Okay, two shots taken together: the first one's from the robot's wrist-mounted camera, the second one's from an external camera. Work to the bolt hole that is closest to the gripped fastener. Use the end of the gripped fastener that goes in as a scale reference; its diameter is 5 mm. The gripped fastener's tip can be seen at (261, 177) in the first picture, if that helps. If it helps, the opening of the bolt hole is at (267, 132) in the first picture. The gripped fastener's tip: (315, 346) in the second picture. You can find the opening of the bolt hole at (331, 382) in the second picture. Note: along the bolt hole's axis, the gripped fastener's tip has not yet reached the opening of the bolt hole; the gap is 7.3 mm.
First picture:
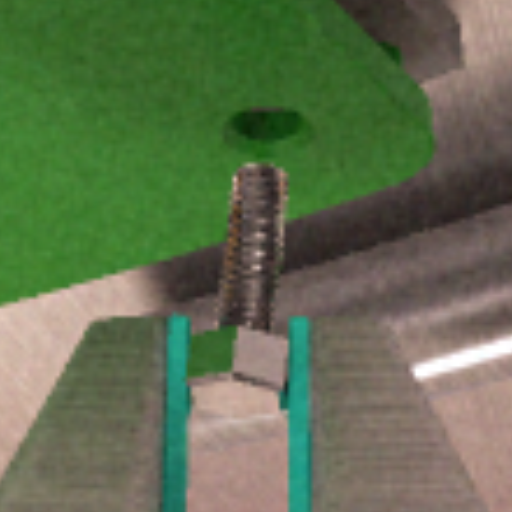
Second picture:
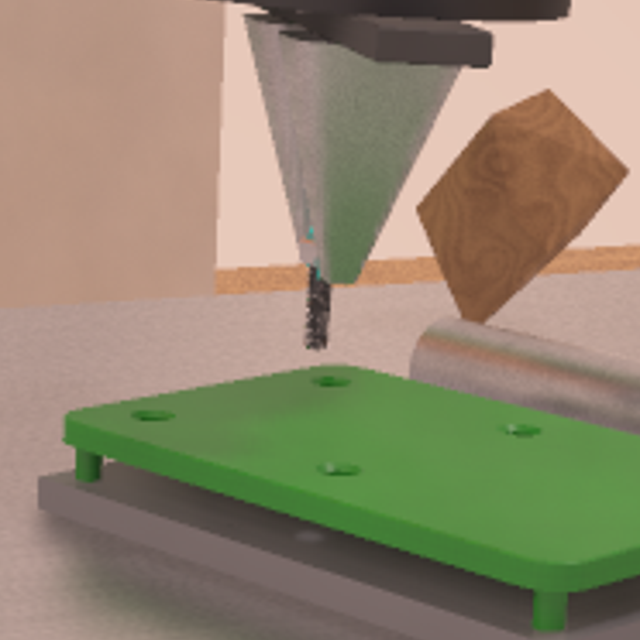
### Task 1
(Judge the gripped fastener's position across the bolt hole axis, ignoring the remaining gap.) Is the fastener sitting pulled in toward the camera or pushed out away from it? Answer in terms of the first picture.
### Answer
Pulled in toward the camera, 3.6 mm.
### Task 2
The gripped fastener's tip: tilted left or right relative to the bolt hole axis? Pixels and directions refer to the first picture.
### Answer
right
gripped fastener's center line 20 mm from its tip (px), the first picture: (237, 379)
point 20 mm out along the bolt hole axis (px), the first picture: (267, 323)
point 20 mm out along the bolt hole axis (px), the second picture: (336, 281)
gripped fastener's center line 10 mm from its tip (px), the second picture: (318, 297)
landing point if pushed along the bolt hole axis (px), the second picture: (313, 382)
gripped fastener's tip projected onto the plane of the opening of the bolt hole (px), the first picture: (261, 110)
